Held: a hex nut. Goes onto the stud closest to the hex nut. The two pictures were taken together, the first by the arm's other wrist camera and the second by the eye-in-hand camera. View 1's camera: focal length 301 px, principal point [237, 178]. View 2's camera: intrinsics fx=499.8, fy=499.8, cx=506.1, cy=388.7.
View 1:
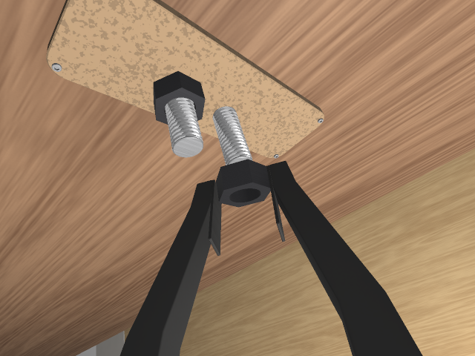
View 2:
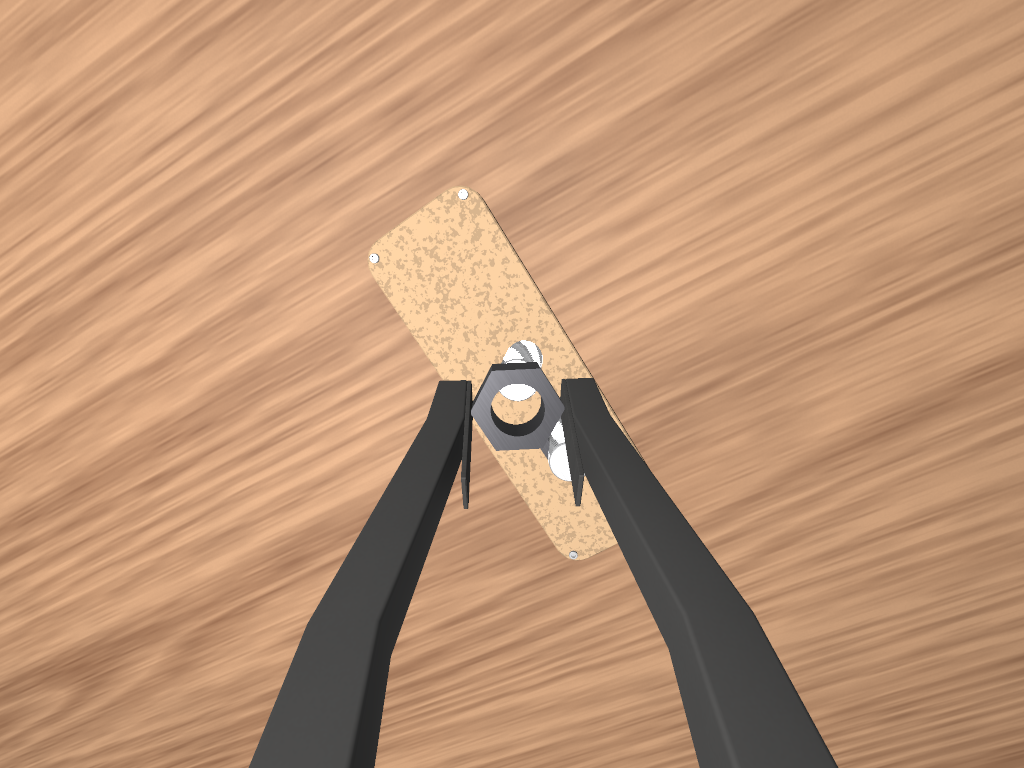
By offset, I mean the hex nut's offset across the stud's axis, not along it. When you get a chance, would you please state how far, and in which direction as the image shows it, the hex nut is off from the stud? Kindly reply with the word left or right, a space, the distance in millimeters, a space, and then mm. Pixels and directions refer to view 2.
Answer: right 1.7 mm
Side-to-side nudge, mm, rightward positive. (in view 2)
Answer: -1.7 mm
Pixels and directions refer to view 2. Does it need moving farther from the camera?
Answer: No.
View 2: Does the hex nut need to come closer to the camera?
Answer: Yes.
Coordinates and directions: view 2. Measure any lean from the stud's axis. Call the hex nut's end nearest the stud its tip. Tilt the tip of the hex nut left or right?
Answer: Right
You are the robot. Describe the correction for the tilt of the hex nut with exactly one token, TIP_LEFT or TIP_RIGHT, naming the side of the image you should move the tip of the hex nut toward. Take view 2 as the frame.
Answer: TIP_RIGHT
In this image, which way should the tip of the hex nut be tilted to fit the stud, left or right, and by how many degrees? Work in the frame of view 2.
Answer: Right, 6 degrees
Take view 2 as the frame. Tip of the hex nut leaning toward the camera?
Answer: No
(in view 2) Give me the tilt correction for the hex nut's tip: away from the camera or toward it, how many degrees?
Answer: Toward the camera, 4°
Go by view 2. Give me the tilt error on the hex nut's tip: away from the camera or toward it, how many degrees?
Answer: Away from the camera, 4°
